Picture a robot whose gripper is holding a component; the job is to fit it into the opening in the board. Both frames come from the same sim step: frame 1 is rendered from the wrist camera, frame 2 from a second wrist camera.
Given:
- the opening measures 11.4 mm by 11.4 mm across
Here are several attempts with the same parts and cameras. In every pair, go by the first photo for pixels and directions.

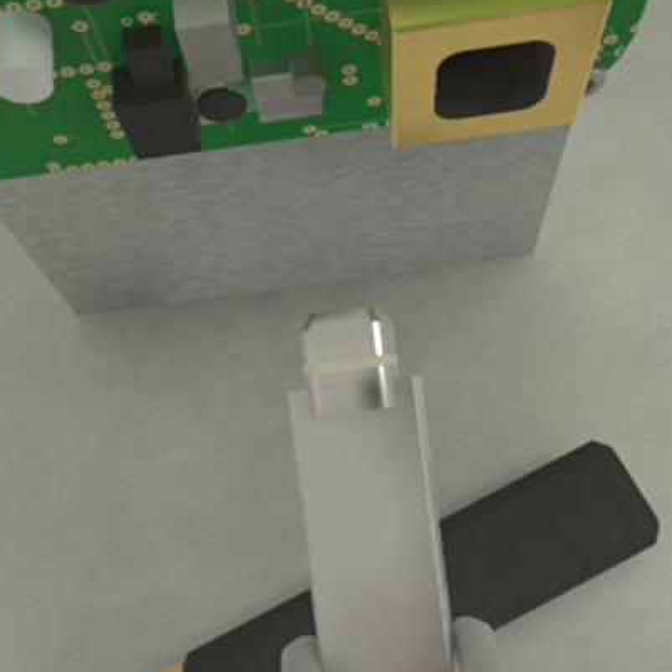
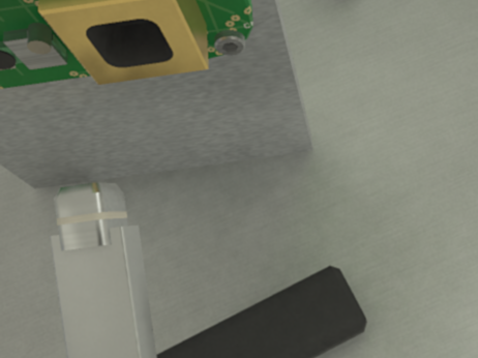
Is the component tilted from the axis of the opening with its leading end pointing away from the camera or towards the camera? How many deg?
20 degrees towards
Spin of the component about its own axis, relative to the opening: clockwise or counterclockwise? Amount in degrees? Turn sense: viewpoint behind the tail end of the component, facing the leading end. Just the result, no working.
9 degrees counterclockwise
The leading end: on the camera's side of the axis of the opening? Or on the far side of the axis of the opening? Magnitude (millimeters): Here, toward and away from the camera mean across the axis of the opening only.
20.9 mm to the far side
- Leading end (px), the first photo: [344, 311]
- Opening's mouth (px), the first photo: [492, 82]
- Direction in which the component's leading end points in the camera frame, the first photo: [-0.13, -0.99, -0.03]

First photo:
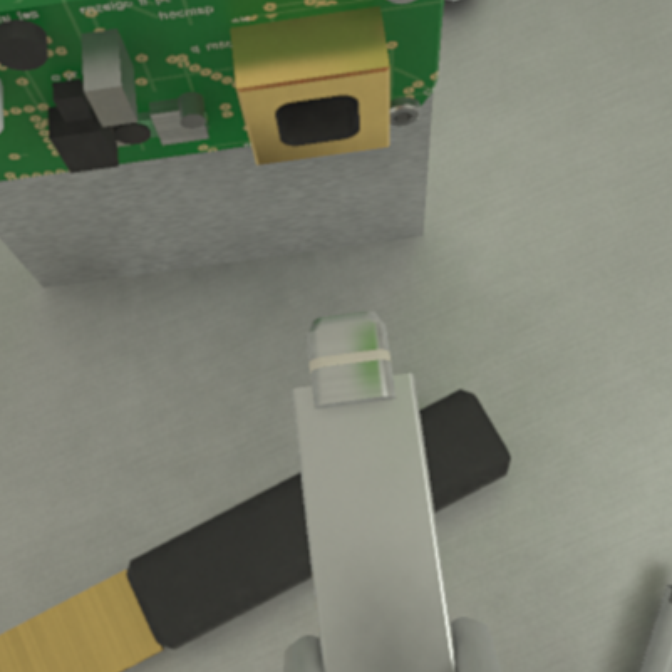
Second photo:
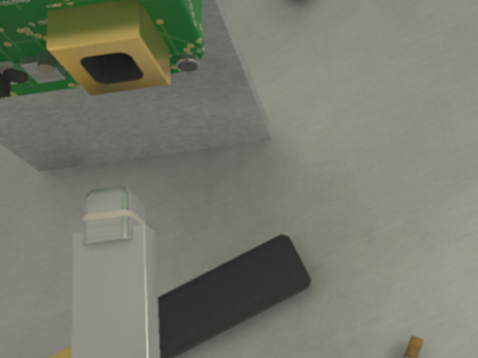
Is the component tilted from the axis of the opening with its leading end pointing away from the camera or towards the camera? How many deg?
0 degrees
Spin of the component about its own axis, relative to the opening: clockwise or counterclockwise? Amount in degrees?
0 degrees
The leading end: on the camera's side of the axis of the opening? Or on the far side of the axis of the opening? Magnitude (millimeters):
0.0 mm
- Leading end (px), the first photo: [345, 325]
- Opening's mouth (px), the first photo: [318, 121]
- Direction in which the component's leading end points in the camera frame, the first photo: [-0.11, -0.95, 0.28]

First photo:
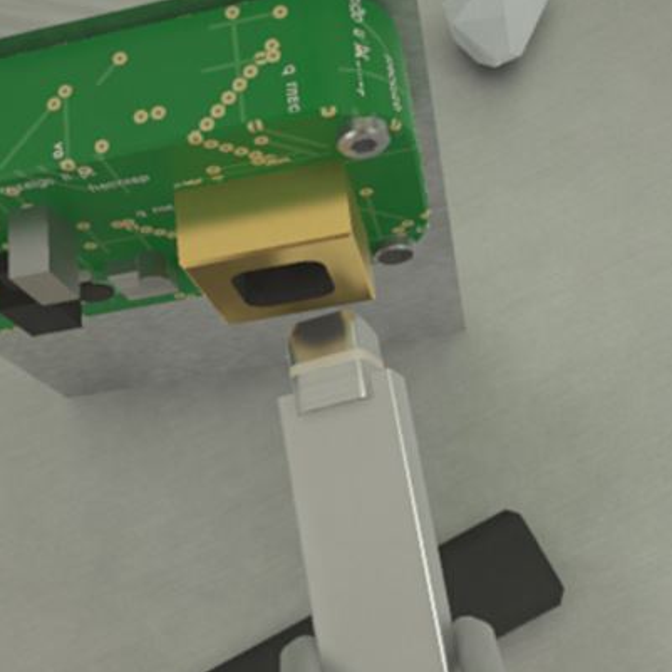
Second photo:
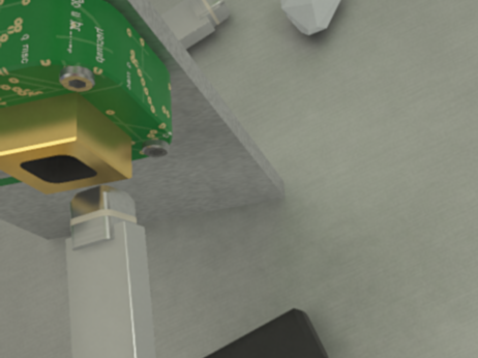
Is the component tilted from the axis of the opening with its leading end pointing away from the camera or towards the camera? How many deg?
3 degrees towards
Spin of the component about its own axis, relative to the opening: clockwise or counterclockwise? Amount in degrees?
11 degrees counterclockwise
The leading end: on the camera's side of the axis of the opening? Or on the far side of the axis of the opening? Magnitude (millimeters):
8.5 mm to the far side
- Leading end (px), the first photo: [329, 324]
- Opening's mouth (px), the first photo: [284, 285]
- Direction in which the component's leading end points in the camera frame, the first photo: [-0.16, -0.95, 0.25]

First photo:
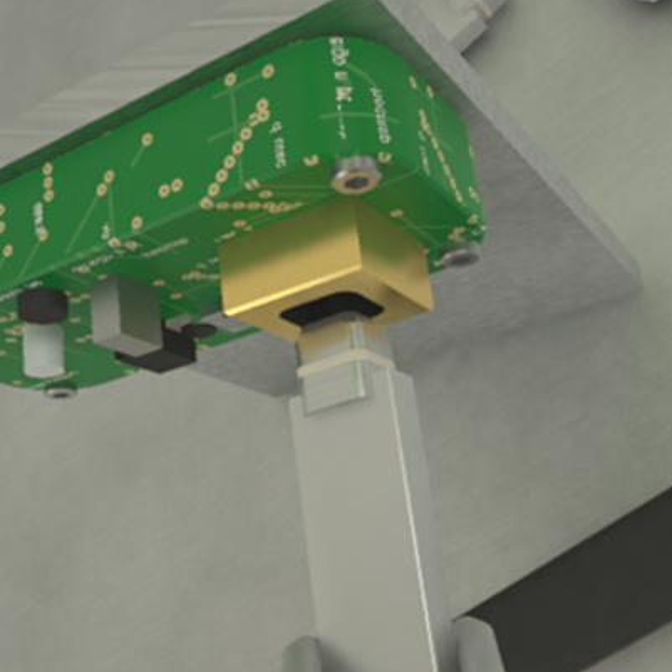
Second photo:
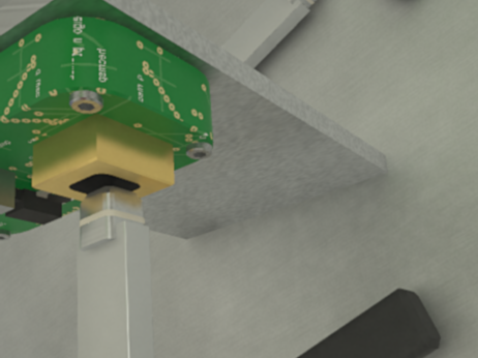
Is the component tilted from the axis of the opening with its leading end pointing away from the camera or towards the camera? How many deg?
0 degrees
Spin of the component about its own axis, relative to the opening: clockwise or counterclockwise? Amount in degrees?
1 degree counterclockwise
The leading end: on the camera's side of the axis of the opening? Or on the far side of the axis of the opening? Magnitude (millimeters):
1.5 mm to the far side
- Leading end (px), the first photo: [340, 326]
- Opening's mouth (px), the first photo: [332, 312]
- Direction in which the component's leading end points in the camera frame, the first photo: [-0.12, -0.95, 0.29]
